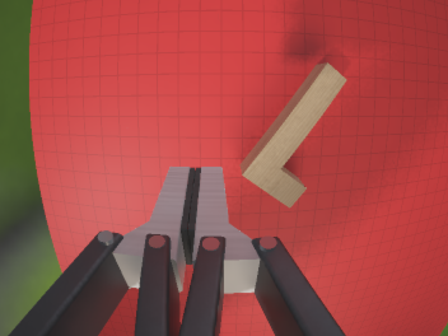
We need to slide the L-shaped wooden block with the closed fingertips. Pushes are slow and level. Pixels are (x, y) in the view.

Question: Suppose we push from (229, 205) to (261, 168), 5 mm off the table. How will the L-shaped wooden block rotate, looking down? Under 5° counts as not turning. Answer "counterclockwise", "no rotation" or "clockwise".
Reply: no rotation
